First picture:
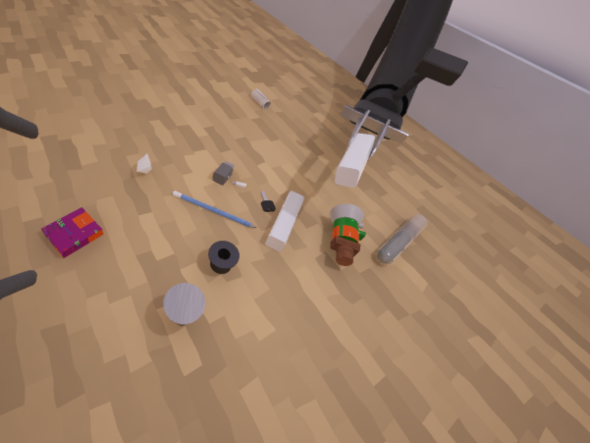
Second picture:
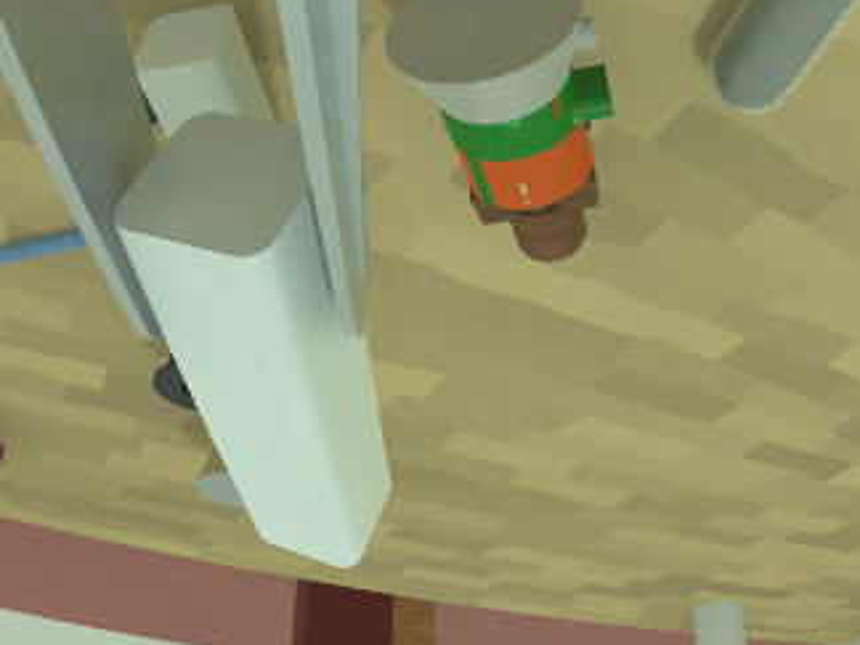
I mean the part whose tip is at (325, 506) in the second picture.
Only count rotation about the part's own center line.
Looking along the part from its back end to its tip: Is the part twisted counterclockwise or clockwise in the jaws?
Clockwise

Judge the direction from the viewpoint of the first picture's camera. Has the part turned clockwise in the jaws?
No

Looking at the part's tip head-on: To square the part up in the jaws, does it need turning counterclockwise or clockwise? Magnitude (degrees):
19 degrees clockwise

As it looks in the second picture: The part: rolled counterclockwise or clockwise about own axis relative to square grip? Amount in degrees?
19 degrees clockwise

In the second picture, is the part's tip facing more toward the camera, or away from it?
Away
